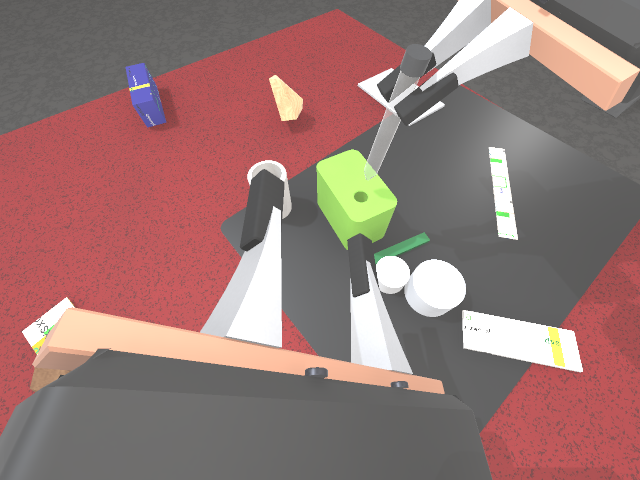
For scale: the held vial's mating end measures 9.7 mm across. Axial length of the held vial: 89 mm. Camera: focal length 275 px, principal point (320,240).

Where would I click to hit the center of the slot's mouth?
(361,196)
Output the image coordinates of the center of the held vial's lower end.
(367,179)
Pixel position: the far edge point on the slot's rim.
(362,190)
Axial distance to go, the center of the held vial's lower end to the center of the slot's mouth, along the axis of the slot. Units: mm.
12.0 mm
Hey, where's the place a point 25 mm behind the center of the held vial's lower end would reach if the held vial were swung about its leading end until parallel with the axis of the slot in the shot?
(372,153)
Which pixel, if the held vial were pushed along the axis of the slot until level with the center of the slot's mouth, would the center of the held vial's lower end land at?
(365,189)
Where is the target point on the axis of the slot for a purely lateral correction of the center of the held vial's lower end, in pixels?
(363,185)
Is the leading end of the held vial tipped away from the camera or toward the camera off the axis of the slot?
away
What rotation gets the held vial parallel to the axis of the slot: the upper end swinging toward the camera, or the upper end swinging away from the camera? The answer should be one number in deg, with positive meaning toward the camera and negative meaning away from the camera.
-1.5
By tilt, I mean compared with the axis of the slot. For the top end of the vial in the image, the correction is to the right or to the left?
left
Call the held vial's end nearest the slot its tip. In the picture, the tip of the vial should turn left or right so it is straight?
right
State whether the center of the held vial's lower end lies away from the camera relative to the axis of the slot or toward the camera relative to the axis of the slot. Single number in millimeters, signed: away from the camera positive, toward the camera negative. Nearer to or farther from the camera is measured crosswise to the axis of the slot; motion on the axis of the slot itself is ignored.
+7.0
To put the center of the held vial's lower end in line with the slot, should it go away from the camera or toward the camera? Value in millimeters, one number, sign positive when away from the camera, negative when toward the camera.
-7.0
